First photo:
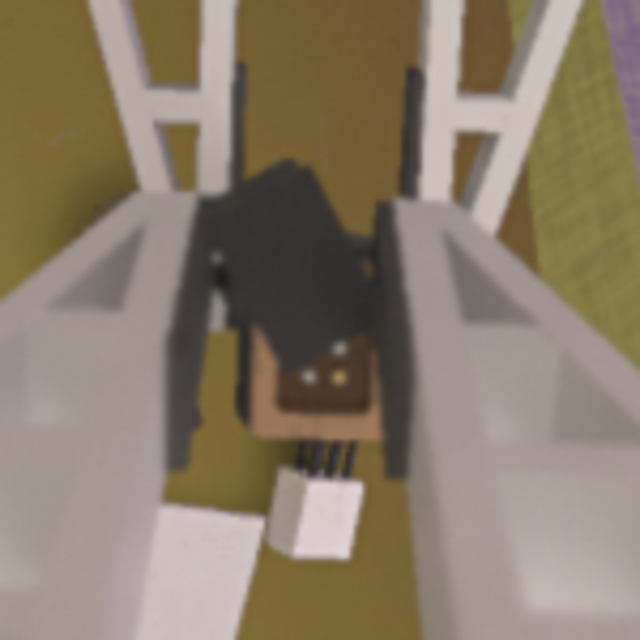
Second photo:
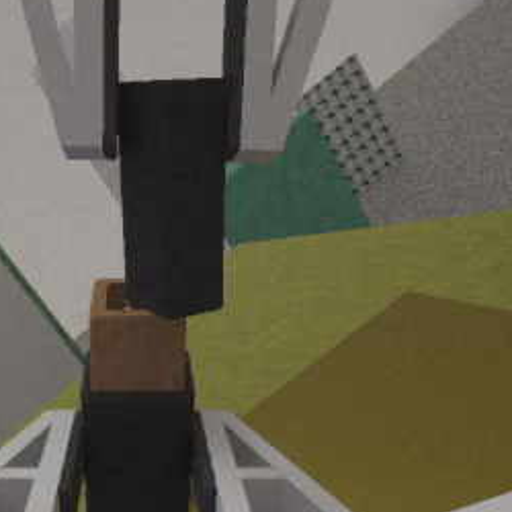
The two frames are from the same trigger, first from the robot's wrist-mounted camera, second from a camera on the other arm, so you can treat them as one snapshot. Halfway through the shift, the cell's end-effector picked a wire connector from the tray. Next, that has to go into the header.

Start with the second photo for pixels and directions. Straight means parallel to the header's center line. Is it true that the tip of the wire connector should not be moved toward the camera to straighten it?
Yes
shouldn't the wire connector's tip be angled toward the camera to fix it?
no
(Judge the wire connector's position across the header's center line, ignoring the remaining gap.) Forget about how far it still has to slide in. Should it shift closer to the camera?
No
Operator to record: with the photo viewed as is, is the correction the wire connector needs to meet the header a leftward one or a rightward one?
Leftward
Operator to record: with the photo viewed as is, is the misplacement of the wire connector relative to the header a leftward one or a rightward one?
Rightward
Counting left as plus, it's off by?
-4 mm
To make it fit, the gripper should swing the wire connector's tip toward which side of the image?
Left
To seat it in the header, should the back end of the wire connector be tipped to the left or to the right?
right
